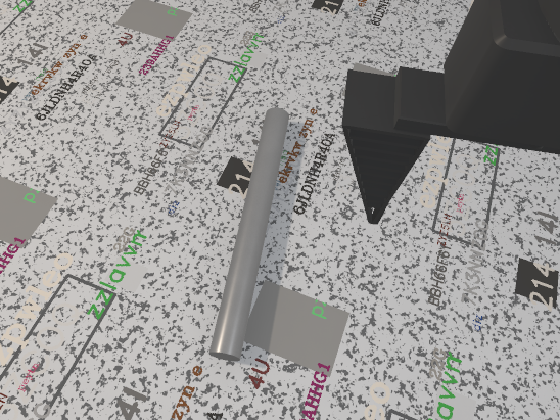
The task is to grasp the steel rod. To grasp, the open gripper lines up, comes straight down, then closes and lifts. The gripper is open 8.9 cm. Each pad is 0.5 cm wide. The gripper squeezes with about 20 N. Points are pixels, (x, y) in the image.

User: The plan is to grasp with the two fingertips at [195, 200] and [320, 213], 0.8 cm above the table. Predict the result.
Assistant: It's held firmly, and lifts cleanly.
